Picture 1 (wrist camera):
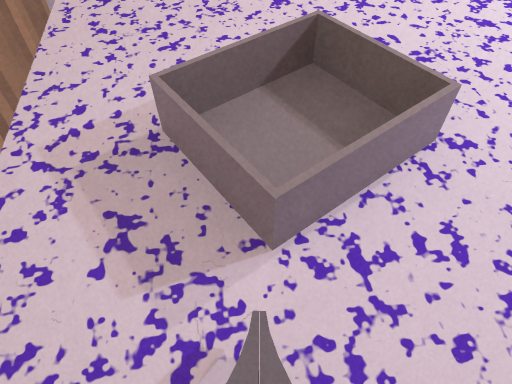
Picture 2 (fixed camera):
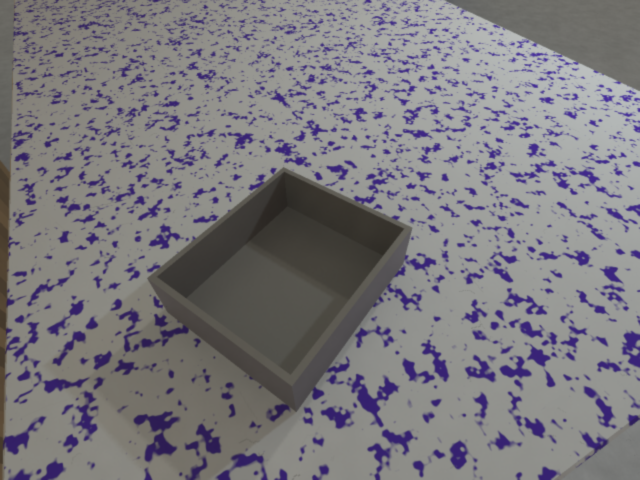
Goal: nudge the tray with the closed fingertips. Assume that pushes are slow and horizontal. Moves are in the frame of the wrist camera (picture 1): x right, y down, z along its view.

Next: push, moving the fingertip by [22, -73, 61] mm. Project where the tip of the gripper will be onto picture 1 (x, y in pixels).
[297, 148]

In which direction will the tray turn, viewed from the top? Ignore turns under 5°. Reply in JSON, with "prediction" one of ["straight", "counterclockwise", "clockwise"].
{"prediction": "straight"}
